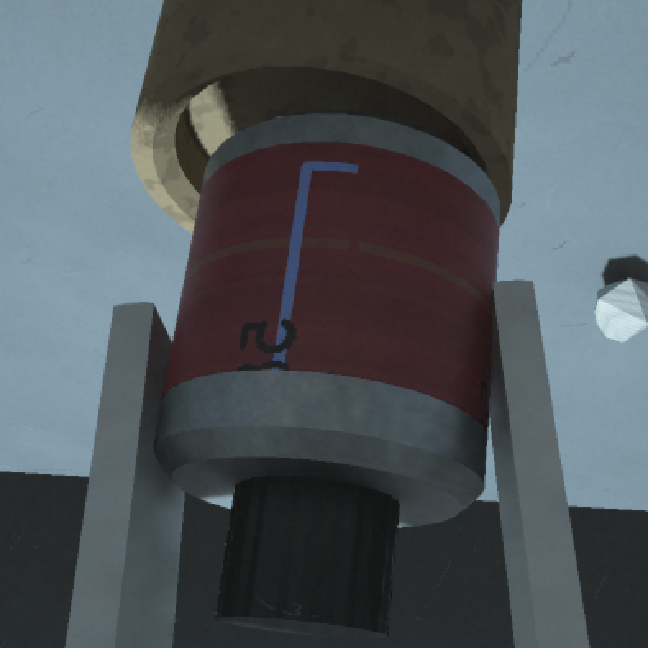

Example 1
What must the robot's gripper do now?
Tilt the held bottle's tail end 3° closer to the camera, pivoting on its leading end. Shift the held bottle 3.4 mm left and 2.8 mm farther from the camera. Then slide it straight in.
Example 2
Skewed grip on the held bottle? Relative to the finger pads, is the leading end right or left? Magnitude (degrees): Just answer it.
right, 8°
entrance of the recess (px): (322, 188)
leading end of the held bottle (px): (354, 191)
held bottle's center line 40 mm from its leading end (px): (309, 568)
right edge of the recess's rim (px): (468, 212)
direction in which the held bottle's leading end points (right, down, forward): [0.09, -0.94, 0.33]
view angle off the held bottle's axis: 58°
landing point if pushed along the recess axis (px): (356, 178)
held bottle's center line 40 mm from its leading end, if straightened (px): (305, 564)
